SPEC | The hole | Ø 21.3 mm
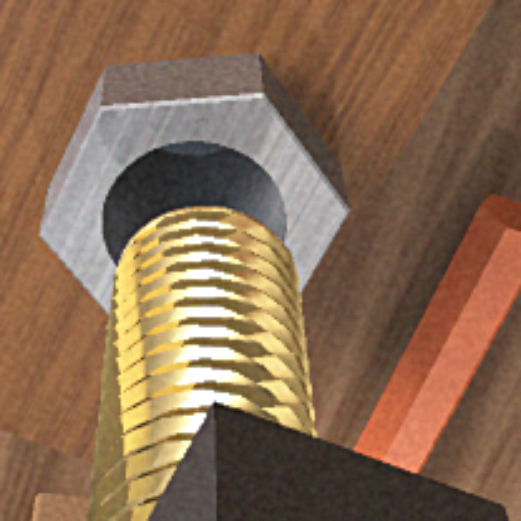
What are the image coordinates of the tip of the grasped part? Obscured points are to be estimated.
(205,281)
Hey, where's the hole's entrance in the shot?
(194,224)
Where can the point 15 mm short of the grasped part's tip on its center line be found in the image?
(206,365)
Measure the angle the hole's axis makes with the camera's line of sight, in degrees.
29.4°
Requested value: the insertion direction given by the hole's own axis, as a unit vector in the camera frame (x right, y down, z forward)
[0.00, -0.44, 0.90]
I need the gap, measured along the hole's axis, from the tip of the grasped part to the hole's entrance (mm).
11.5 mm
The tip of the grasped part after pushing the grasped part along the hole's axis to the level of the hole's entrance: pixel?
(204,228)
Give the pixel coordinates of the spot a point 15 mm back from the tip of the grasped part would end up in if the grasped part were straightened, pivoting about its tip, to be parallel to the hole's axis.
(207,363)
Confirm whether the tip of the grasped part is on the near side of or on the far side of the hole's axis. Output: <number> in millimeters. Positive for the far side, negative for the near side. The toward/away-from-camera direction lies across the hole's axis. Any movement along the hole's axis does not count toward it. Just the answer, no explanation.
+0.6
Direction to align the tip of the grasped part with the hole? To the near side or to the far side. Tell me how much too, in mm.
Near side, 0.6 mm
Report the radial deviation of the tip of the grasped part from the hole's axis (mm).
1.3 mm
